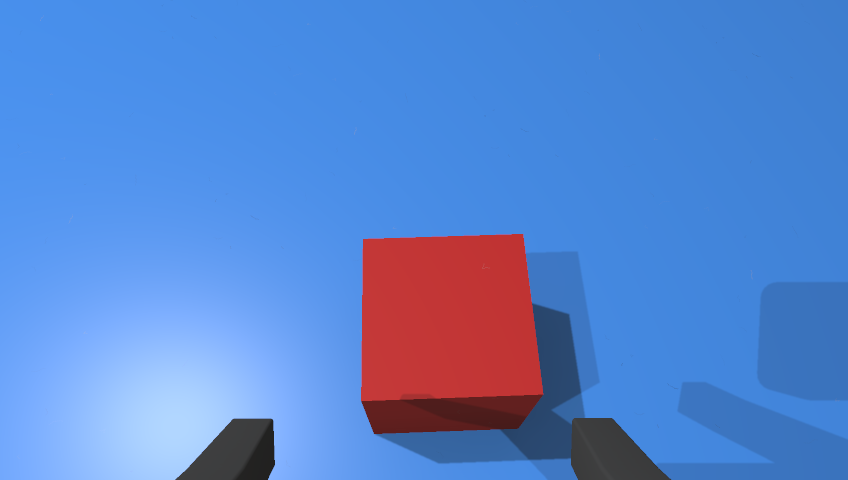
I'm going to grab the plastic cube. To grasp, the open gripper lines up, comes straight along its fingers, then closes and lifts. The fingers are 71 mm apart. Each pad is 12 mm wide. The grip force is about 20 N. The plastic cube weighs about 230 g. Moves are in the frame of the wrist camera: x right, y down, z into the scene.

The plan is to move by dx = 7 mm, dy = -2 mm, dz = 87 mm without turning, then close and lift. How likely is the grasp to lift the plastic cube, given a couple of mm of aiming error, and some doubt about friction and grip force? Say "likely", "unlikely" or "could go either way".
could go either way

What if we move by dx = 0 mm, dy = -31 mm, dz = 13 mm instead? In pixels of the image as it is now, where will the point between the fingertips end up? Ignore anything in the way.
(422, 307)

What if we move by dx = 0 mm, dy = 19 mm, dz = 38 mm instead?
(423, 463)

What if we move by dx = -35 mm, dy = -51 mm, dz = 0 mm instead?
(277, 228)
